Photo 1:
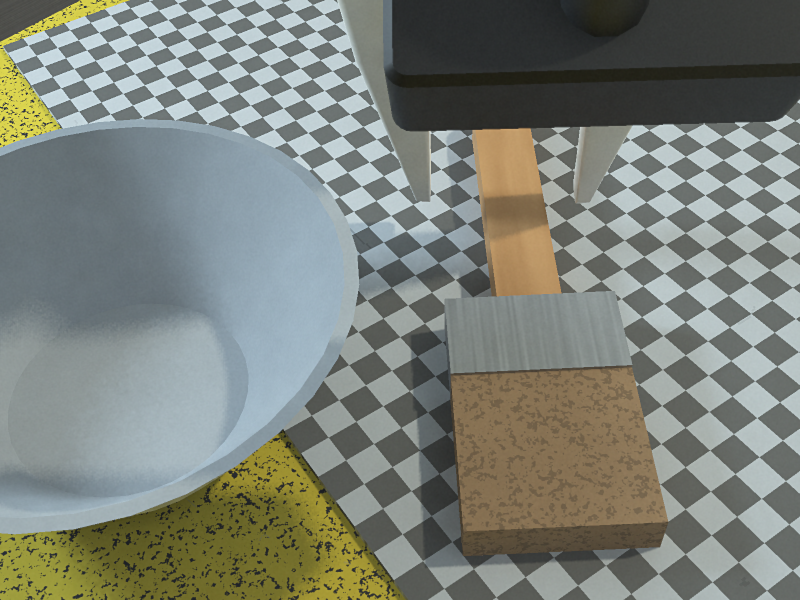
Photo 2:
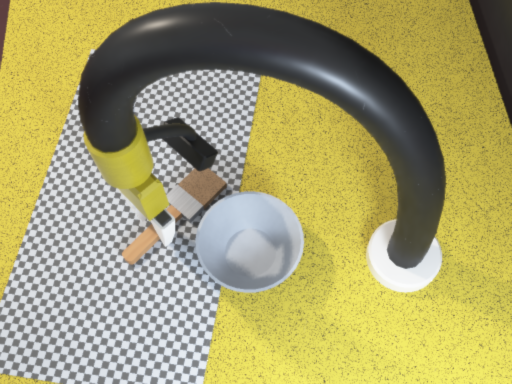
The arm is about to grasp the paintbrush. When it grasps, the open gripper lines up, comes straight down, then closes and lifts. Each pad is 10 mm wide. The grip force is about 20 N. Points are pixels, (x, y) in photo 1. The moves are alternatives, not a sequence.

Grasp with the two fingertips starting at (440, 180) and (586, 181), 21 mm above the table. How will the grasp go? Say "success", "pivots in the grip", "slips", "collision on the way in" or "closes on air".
closes on air

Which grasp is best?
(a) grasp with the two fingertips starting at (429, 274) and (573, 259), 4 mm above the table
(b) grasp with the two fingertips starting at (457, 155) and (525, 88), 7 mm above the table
(a)

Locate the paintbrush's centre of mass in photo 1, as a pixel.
(530, 325)

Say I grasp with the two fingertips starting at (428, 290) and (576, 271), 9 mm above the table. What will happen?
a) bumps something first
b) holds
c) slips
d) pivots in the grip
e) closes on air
b

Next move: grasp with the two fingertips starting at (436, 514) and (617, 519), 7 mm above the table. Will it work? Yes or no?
No

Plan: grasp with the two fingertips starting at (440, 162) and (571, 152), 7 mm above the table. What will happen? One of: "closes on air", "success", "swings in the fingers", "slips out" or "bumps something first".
success

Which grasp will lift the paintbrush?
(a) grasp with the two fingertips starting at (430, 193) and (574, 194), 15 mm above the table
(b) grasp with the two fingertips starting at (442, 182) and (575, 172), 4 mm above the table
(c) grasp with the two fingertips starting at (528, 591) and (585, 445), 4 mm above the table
(b)

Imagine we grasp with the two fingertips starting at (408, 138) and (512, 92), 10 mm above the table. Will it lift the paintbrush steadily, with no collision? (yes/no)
no

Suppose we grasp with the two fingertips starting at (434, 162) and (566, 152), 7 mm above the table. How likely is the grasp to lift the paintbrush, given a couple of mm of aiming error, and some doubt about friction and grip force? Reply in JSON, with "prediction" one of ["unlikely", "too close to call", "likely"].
{"prediction": "likely"}
